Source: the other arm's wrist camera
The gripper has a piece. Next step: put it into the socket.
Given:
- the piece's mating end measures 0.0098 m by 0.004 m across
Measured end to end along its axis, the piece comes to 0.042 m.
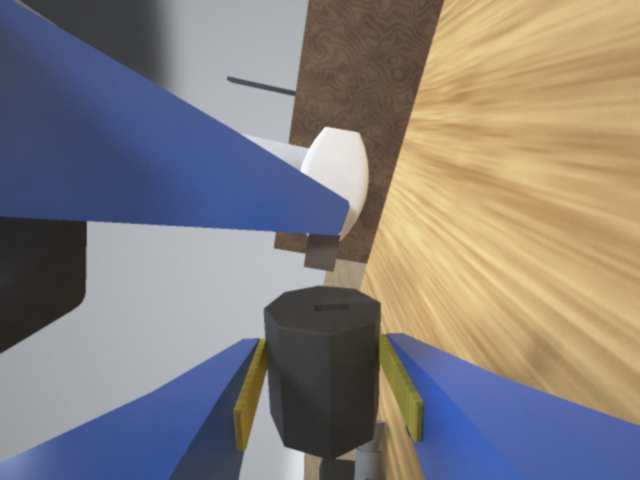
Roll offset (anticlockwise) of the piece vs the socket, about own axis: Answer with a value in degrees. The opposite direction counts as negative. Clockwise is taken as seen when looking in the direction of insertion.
-6

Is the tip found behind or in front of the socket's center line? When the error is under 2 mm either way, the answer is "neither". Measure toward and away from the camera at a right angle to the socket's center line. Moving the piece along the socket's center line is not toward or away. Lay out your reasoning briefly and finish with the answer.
Tip at [318, 267], socket at [332, 306]
Gap along the axis ≈ 9.4 mm
Pushed straight in, it lands at [319, 295]
Its miss has a component of 11.2 px away from the viewer
Scale that way ≈ 1.25 px/mm
Offset = 11.2 / 1.25 = 9.0 mm
So: behind

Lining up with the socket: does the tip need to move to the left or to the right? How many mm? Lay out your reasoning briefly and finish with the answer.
Tip at [318, 267], socket at [332, 306]
Gap along the axis ≈ 9.4 mm
Pushed straight in, it lands at [319, 295]
Its miss has a component of 12.7 px to the left
Scale that way ≈ 3.19 px/mm
Offset = 12.7 / 3.19 = 4.0 mm
So: 4.0 mm right

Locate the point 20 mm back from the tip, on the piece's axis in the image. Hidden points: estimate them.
[329, 206]

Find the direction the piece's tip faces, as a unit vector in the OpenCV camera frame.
[-0.16, 0.97, 0.19]
